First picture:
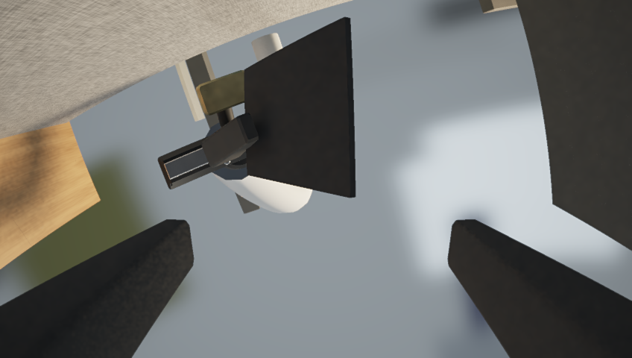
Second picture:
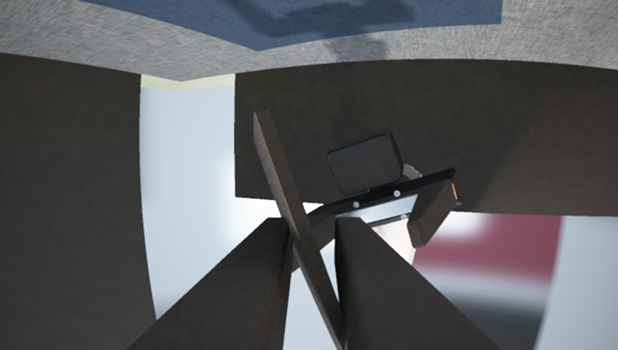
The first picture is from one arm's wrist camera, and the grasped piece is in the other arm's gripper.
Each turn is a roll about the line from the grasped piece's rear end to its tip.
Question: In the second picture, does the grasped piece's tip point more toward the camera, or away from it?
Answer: away
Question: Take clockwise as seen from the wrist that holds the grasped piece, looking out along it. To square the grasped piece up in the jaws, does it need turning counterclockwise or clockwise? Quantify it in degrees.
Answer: clockwise, 19.1°
